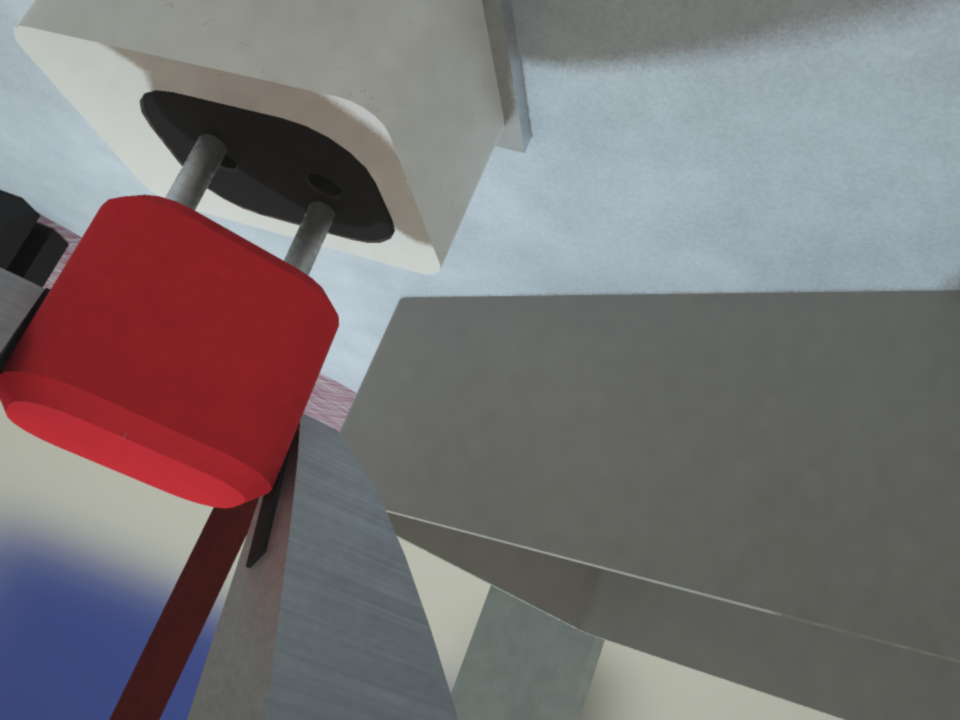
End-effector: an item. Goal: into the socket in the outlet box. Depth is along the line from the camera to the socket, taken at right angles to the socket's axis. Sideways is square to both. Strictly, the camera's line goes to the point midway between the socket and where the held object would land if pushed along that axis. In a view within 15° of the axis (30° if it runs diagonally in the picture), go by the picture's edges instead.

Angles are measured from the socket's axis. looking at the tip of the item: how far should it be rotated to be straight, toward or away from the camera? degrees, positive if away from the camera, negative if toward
-9°
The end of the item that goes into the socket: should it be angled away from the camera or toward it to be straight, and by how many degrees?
Toward the camera, 9°
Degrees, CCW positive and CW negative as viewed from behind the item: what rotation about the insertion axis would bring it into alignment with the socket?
41°
